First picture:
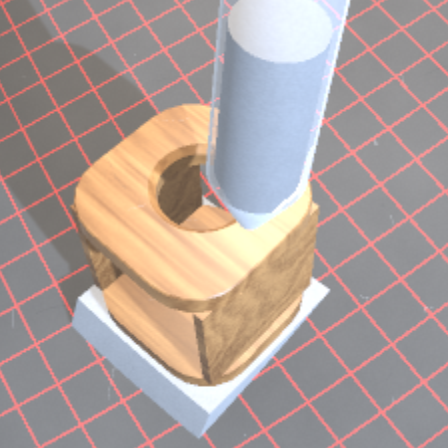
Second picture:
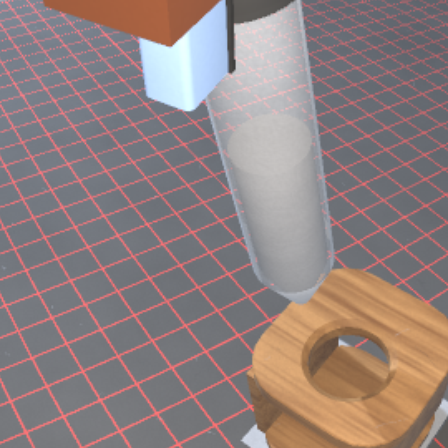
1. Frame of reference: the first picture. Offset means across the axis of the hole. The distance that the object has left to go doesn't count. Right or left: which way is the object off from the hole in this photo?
It's off to the right.
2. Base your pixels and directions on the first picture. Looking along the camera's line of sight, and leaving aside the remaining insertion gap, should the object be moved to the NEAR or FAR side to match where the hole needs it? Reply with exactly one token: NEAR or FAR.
FAR
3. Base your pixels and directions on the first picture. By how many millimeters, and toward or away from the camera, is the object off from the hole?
16.8 mm toward the camera.
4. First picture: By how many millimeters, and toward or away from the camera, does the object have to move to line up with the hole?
16.8 mm away from the camera.
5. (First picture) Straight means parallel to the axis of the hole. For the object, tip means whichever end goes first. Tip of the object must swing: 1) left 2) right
2
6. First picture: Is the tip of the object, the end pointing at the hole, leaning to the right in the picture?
No
